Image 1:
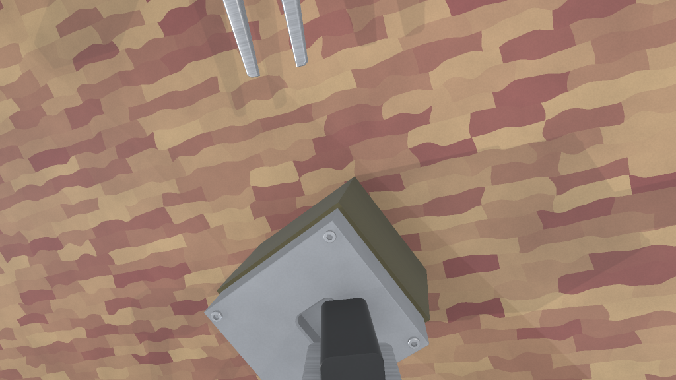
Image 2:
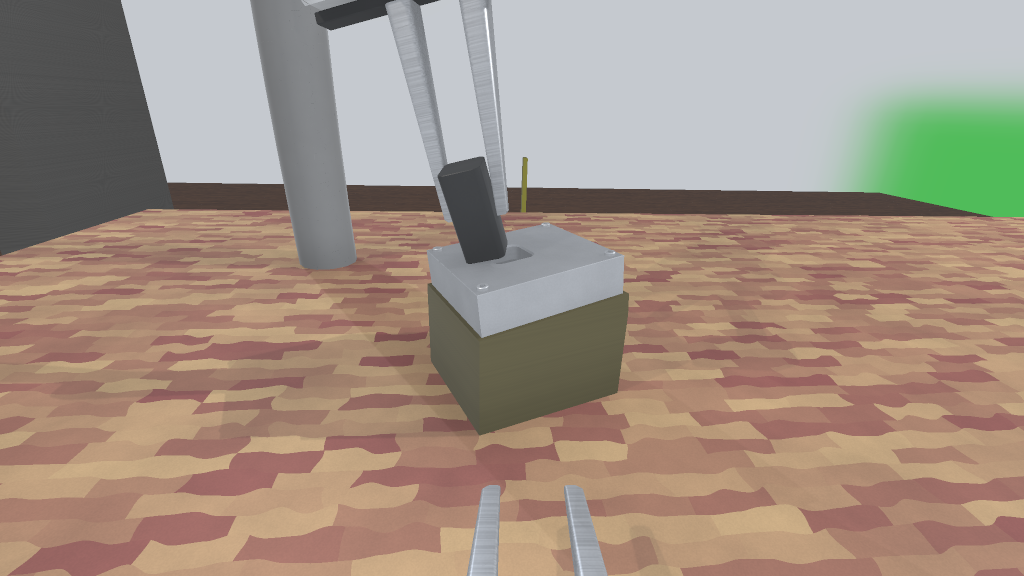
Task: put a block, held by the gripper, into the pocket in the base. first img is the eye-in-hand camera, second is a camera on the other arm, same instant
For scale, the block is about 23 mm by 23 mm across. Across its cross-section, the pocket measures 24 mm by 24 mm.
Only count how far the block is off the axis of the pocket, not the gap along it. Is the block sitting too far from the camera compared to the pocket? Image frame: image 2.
No
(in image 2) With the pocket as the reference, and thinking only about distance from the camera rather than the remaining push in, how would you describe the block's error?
Closer to the camera than the target
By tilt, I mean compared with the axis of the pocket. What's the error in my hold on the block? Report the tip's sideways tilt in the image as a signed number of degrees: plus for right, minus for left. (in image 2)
10°
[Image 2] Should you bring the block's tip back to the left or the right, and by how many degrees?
The left, 10°
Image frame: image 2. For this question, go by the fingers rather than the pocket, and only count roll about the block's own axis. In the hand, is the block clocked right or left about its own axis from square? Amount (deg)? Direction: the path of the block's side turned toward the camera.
right, 5°
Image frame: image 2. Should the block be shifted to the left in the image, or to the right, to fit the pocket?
It should be shifted to the right.
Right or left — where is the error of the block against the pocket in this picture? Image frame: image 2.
Left
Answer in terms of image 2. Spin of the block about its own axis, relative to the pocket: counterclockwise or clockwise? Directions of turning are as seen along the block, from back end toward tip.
clockwise
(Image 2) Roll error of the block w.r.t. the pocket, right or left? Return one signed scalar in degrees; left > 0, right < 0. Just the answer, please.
32
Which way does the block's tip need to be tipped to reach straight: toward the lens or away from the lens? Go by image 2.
Toward the lens, by 5°.
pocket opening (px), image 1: (325, 325)
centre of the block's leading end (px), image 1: (345, 321)
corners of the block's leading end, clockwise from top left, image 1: (320, 301), (366, 296), (370, 340), (324, 345)
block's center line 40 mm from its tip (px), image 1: (351, 367)
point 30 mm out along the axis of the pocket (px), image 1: (315, 366)
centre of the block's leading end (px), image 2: (487, 252)
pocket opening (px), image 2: (507, 253)
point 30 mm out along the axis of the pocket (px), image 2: (503, 202)
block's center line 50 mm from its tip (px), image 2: (461, 167)
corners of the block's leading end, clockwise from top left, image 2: (471, 247), (508, 239), (504, 257), (465, 265)
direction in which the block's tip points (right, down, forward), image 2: [0.24, 0.83, 0.50]
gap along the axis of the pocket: 2.9 mm
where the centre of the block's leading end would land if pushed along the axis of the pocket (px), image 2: (487, 256)
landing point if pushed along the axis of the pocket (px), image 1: (346, 317)
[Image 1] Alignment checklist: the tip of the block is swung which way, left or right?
left
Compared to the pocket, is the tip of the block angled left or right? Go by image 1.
Left.
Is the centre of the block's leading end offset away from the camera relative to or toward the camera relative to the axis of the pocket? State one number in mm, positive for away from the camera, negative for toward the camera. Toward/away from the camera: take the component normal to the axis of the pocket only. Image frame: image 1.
-7.1
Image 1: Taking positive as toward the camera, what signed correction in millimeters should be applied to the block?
-7.1 mm
